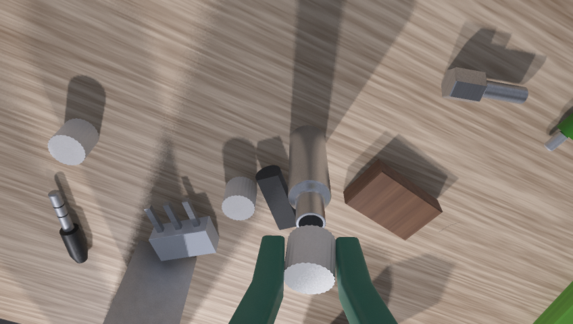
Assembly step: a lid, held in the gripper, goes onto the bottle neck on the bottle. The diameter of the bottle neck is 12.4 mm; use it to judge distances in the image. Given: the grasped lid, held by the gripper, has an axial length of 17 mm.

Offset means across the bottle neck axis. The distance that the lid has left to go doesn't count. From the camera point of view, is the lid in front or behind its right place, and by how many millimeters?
In front, 1.2 mm
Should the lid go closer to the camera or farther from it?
Farther
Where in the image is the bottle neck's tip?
[310, 224]
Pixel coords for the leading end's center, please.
[311, 241]
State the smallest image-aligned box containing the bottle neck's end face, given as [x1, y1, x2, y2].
[295, 212, 325, 234]
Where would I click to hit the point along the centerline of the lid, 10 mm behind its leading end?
[310, 262]
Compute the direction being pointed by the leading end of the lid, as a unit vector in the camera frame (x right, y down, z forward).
[0.12, -0.62, 0.77]
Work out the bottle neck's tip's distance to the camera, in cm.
16.6 cm
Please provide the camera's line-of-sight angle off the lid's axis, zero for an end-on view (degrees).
50.0
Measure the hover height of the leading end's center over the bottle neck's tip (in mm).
11.0
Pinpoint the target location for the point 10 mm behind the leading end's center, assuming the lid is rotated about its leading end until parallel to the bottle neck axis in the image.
[312, 261]
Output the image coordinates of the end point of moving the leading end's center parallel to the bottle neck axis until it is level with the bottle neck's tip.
[311, 221]
